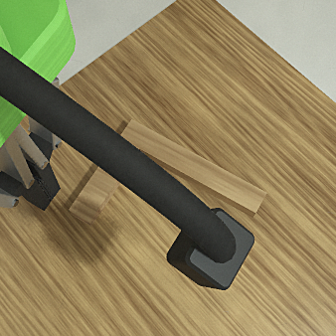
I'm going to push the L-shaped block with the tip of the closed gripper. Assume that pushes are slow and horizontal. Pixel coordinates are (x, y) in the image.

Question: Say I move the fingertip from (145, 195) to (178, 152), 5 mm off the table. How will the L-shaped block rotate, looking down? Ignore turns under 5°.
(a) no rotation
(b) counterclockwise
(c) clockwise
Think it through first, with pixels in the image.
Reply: In the image, it goes mostly up.
The center of mass is at (159, 172).
The push's line passes through the center of mass.
Pushing up, through the center of mass, slides it with almost no turn.
Answer: a
